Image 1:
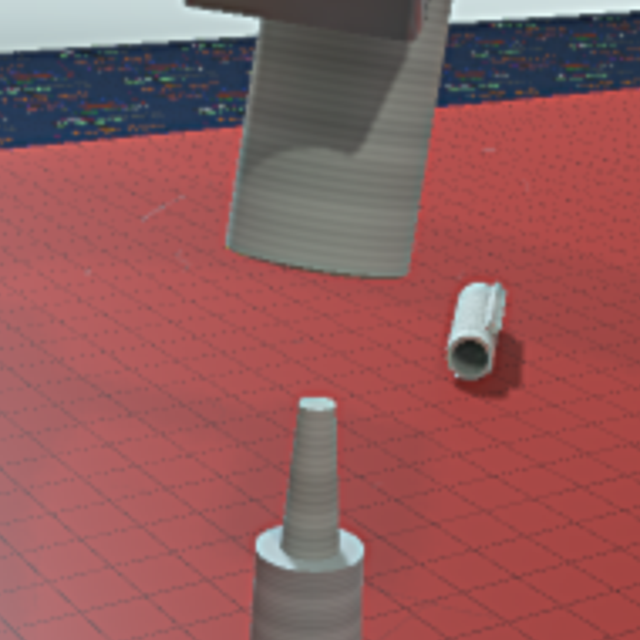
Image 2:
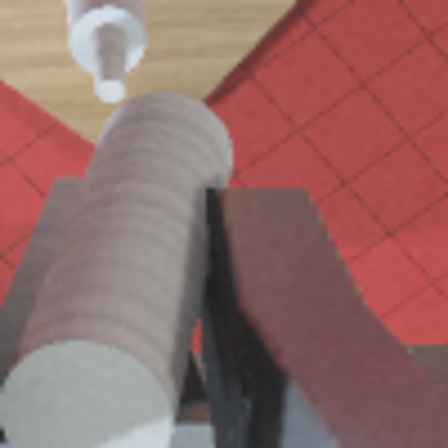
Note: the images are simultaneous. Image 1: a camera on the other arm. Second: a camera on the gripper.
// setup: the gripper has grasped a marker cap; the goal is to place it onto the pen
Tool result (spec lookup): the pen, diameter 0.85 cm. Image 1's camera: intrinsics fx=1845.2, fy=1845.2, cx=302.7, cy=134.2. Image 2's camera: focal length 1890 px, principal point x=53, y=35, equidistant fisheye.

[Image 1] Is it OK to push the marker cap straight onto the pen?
Not yet. Tilt the marker cap's back end 6 deg left and 10 deg to the near side, pivoting on its leading end. Move the marker cap 0.6 mm right and 4.6 mm to the far side. Then push it straight on.
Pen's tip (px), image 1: x=317, y=403
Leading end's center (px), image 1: x=316, y=261
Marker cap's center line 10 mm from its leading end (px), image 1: x=340, y=111
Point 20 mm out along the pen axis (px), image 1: x=331, y=122
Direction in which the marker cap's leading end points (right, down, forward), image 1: [-0.16, 0.99, 0.06]
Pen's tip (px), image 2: x=110, y=91
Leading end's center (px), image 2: x=165, y=152
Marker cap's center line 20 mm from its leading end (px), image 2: x=135, y=253
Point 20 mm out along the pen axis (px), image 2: x=117, y=199
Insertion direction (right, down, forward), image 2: [0.00, -0.44, 0.90]
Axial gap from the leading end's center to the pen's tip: 11.7 mm
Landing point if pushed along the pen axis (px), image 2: x=159, y=92
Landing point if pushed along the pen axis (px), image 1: x=307, y=428

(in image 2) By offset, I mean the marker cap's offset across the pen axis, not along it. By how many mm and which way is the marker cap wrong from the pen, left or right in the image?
4.6 mm right
